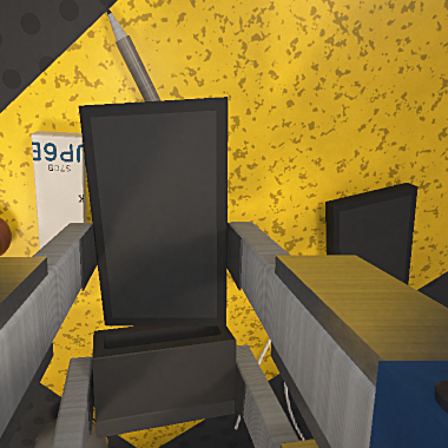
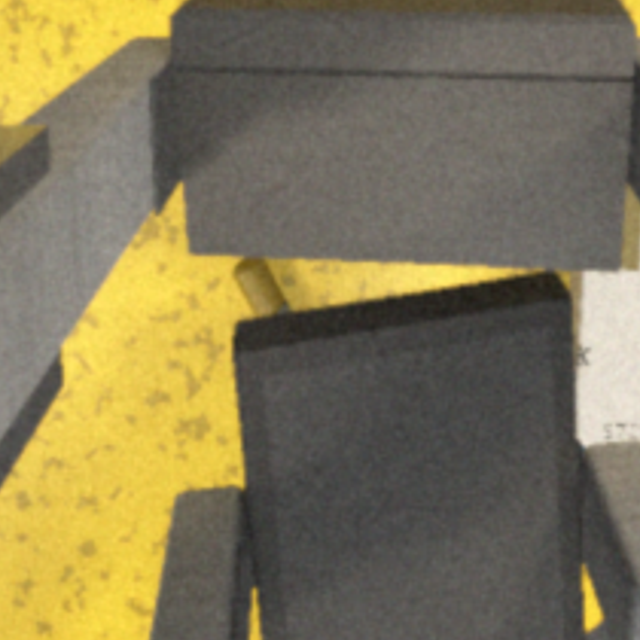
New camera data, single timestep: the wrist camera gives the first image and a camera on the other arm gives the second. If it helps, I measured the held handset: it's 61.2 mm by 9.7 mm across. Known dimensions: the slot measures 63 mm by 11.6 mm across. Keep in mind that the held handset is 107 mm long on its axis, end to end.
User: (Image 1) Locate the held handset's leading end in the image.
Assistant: (164, 319)
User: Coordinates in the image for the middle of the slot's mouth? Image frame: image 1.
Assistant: (163, 334)
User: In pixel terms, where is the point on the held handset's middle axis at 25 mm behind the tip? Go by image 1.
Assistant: (162, 276)
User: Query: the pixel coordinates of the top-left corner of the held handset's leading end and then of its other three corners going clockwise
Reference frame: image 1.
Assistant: (108, 313), (223, 312), (226, 326), (103, 326)
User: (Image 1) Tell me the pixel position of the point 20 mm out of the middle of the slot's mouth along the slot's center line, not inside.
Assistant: (162, 300)
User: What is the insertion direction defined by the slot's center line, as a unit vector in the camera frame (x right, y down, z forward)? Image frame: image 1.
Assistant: [0.01, 0.99, 0.15]
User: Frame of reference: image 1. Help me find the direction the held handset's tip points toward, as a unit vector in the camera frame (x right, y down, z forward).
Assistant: [0.06, 0.96, 0.26]
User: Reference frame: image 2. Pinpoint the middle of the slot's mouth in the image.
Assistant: (404, 225)
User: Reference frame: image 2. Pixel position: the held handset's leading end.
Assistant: (404, 308)
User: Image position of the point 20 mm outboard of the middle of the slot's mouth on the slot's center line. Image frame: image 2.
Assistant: (405, 318)
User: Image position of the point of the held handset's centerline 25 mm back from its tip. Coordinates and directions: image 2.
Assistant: (412, 434)
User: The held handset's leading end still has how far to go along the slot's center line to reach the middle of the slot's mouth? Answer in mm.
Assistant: 12.8 mm
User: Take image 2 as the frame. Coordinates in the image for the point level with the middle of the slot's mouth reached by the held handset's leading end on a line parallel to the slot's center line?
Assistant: (403, 246)
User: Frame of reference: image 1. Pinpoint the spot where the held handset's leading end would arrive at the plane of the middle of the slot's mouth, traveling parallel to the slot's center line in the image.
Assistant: (165, 342)
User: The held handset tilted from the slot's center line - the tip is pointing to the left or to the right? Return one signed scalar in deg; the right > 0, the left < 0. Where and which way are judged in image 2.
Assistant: -3
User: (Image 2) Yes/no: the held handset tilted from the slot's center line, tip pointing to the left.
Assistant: yes
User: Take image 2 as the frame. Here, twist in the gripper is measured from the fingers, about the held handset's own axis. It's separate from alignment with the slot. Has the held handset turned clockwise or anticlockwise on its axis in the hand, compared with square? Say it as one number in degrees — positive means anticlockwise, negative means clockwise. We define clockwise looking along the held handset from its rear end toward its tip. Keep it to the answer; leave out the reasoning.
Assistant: -3
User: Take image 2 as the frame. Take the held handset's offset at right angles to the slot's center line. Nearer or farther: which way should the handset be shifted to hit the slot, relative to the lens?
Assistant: Farther
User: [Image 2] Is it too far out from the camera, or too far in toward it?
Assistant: Too far in toward the camera, 6.0 mm.
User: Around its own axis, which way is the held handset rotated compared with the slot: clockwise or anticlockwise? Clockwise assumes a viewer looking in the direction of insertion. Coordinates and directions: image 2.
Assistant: clockwise
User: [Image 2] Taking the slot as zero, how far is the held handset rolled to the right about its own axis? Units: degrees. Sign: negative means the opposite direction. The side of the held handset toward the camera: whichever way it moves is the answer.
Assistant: 14
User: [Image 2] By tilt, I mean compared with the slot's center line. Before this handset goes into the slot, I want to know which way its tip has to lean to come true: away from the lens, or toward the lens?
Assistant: Toward the lens
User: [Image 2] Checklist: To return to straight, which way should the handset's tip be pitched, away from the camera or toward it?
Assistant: The tip should be pitched 7° toward the camera.
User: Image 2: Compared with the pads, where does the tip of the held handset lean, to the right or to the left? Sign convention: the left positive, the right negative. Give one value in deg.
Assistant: 3
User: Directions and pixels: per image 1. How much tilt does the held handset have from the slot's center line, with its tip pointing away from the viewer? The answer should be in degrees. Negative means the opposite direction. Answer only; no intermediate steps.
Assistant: 7
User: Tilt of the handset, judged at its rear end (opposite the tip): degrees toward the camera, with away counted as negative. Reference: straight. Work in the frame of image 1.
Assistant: 7°
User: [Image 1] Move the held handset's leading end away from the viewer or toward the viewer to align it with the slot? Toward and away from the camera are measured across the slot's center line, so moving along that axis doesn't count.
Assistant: away
